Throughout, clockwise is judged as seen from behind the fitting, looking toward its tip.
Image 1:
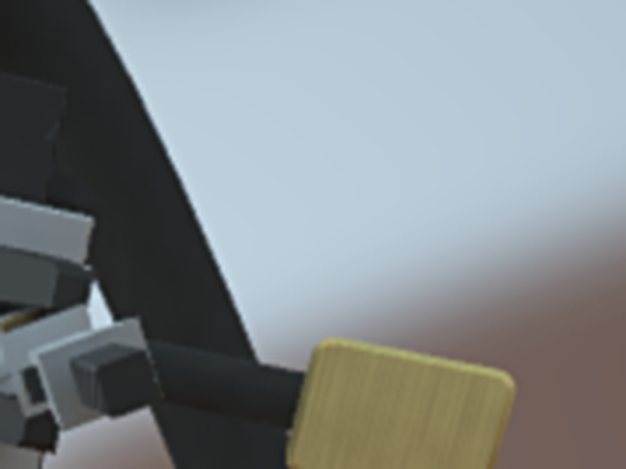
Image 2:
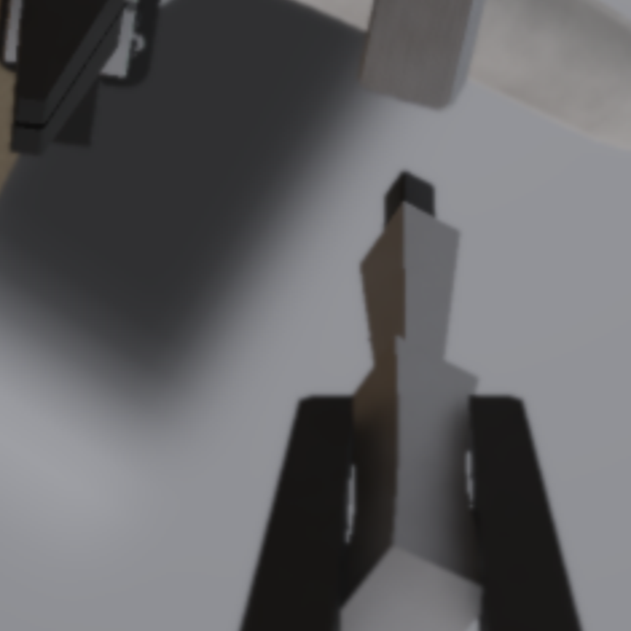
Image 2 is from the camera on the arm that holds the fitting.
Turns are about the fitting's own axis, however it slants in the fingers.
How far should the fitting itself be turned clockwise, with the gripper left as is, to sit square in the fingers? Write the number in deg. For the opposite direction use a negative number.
-32
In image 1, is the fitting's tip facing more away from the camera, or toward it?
Toward
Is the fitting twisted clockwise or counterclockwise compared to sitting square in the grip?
Clockwise
